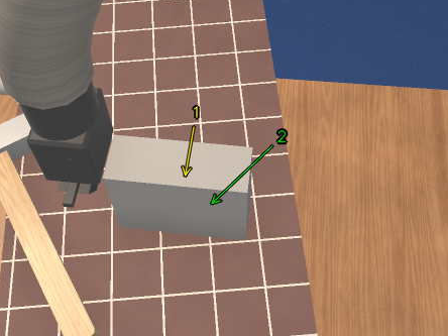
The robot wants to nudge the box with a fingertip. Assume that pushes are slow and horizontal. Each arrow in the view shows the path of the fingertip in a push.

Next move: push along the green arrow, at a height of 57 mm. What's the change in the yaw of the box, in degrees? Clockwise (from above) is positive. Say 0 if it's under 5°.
37
